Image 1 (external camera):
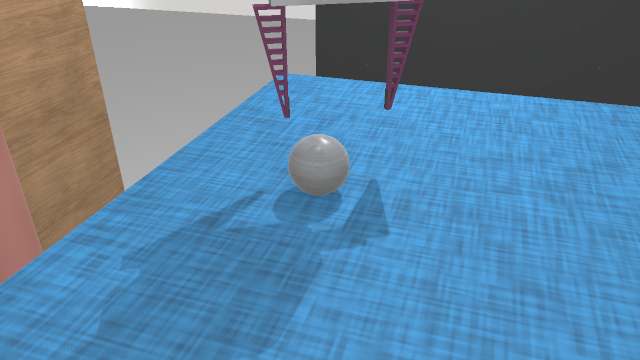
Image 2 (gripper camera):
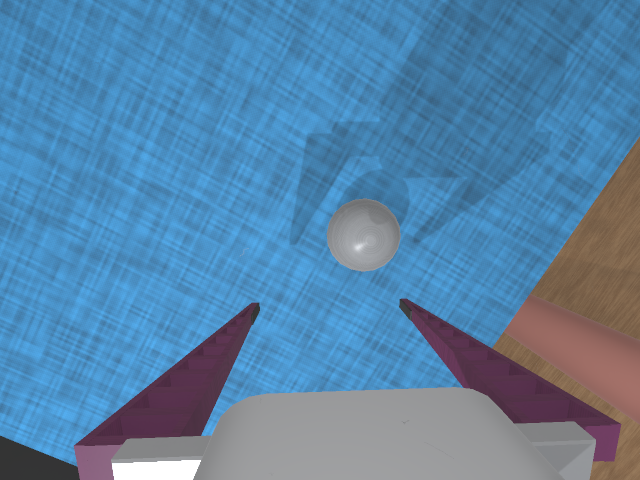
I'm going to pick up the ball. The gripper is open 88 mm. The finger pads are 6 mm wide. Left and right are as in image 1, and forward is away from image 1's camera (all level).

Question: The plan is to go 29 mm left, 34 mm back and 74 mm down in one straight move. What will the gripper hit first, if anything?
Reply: The table
